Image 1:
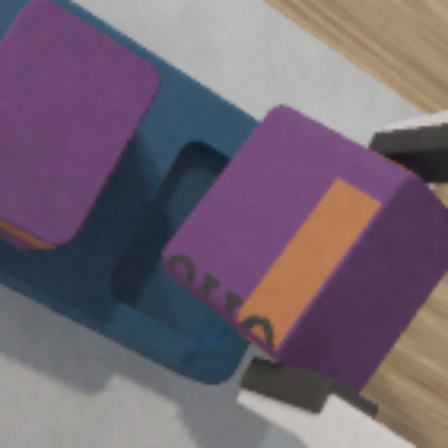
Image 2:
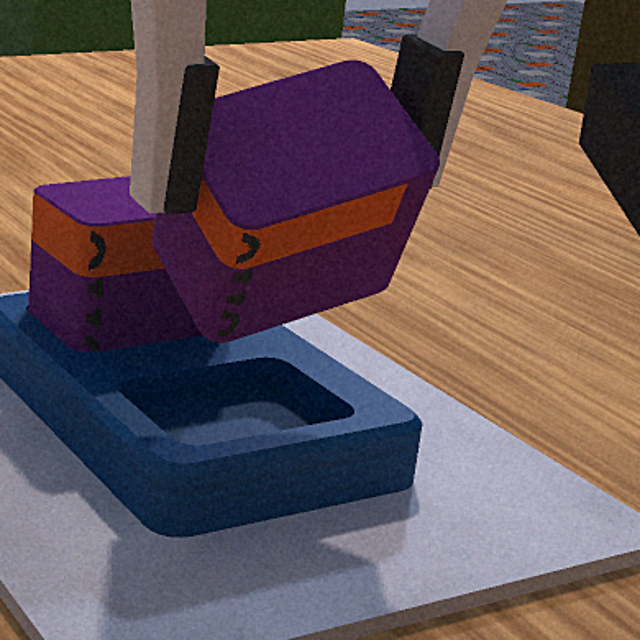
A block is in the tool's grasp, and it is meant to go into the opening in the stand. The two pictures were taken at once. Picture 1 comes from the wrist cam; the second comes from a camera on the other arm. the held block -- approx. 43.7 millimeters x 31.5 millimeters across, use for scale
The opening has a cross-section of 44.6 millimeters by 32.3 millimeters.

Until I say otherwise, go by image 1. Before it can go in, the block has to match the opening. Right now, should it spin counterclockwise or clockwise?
counterclockwise
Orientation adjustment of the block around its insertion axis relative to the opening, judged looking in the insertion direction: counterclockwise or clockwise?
counterclockwise
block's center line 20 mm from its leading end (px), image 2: x=286, y=202
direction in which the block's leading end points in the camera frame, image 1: [-0.66, -0.41, 0.62]
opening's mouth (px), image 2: x=234, y=398
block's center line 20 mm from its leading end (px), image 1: x=314, y=250
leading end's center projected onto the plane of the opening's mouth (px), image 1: x=211, y=219
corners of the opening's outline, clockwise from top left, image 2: x=108, y=382, x=277, y=354, x=364, y=414, x=183, y=448
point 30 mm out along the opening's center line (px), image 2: x=247, y=269
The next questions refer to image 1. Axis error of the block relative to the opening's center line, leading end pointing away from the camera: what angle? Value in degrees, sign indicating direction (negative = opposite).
-17
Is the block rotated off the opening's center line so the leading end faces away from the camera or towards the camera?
towards
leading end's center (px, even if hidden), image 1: x=255, y=211
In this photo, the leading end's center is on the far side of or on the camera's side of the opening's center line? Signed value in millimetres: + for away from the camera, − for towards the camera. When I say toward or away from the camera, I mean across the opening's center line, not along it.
2.9
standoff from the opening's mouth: 31.1 mm
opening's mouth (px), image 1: x=203, y=242
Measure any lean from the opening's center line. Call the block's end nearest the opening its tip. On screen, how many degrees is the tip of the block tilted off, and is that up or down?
30°, up
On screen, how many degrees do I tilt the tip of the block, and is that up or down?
30°, down
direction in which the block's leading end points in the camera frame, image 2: [0.01, 0.59, 0.81]
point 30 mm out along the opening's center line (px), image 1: x=245, y=237
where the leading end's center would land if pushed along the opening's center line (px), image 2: x=255, y=392
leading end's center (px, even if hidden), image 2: x=269, y=260
